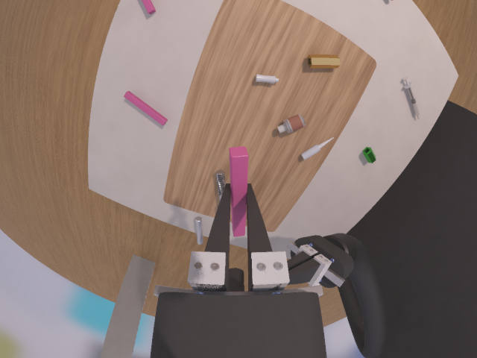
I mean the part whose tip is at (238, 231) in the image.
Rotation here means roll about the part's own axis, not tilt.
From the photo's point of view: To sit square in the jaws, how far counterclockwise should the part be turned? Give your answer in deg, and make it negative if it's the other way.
-9

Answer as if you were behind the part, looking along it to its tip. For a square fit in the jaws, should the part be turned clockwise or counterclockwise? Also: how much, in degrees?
Clockwise, 9 deg
